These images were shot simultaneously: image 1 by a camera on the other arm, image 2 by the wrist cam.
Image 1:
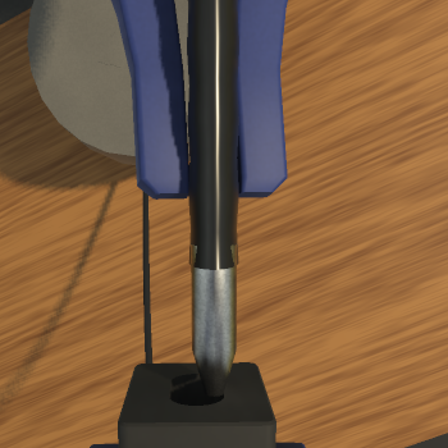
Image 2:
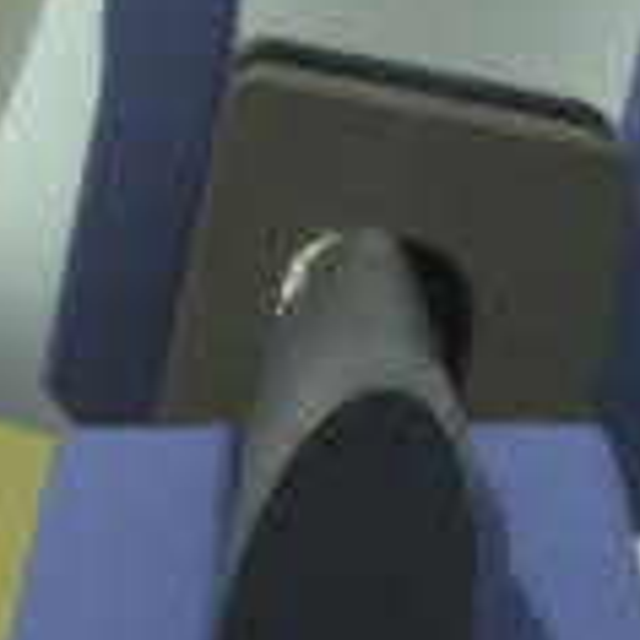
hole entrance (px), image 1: (196, 388)
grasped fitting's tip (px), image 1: (214, 390)
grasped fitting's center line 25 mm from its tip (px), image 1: (213, 224)
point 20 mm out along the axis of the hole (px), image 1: (195, 259)
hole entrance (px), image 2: (381, 384)
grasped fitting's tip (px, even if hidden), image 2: (333, 351)
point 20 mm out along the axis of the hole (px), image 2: (391, 450)
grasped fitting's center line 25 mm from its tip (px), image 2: (335, 429)
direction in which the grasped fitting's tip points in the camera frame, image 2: [0.01, 0.11, 0.99]
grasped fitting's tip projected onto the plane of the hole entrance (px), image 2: (333, 351)
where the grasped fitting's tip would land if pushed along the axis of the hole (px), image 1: (214, 390)

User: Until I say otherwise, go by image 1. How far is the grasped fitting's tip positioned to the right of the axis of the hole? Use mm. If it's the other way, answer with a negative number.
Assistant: 2.7

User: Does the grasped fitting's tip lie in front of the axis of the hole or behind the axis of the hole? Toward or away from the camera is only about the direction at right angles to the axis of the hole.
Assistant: in front

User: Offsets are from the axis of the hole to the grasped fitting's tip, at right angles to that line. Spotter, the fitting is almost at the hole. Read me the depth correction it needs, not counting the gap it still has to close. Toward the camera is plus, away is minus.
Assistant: -1.1 mm

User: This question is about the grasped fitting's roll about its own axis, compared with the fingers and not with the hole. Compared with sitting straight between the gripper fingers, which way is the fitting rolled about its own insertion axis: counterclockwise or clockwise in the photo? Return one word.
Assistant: clockwise

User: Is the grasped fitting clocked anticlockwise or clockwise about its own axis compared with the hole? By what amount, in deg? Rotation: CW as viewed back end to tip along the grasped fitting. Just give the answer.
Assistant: 1° clockwise

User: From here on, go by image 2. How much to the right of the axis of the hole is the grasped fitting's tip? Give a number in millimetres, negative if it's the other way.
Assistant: -2.4

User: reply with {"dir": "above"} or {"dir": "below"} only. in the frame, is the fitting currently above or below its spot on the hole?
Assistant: {"dir": "above"}

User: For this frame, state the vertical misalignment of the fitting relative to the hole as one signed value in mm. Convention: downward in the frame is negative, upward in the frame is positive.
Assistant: +1.7 mm
